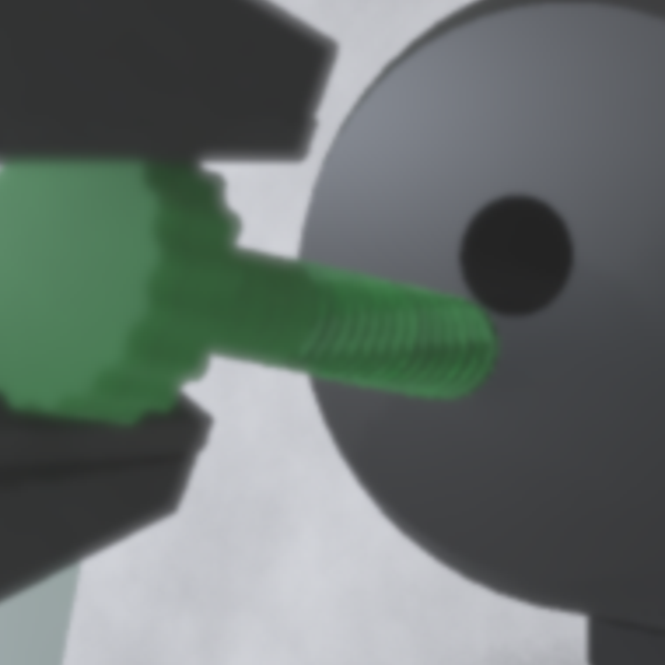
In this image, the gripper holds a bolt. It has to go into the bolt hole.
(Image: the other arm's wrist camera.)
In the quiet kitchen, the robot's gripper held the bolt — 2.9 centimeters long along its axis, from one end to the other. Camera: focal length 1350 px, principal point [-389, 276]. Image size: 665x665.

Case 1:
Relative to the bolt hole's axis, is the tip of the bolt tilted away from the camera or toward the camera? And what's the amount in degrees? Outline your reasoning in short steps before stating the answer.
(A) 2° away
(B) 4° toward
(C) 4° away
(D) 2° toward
If it were straight, the bolt would be seen about 41° from end-on
It's seen about 37° from end-on
Its rear end leans 41 - 37 = 4° toward the camera, so its tip points away from the camera
Final answer: C
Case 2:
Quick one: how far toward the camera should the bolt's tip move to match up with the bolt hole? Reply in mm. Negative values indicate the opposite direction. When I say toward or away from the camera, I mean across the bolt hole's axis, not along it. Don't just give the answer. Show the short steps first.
Tip at [450, 349], bolt hole at [513, 255]
Gap along the axis ≈ 1.0 mm
Pushed straight in, it lands at [464, 348]
Its miss has a component of 49.9 px away from the camera
Scale that way ≈ 16.44 px/mm
Offset = 49.9 / 16.44 = 3.0 mm
Final answer: 3.0
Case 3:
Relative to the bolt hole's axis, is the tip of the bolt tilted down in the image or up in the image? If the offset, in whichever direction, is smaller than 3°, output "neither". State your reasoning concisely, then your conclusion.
Tip at [450, 349]
20 mm back along its center line: [181, 291]
If it were straight, that would be at [152, 351]
The difference has a component of 60.3 px up in the image
At about 19.42 px/mm, that's 60.3 / 19.42 = 3.1 mm
Its rear end leans asin(3.1 / 20) = 9° that way, so its tip points down in the image
Final answer: down
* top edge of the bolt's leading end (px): [455, 298]
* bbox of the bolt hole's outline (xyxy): [459, 194, 573, 316]
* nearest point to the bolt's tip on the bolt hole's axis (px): [499, 255]
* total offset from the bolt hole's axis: 6.0 mm
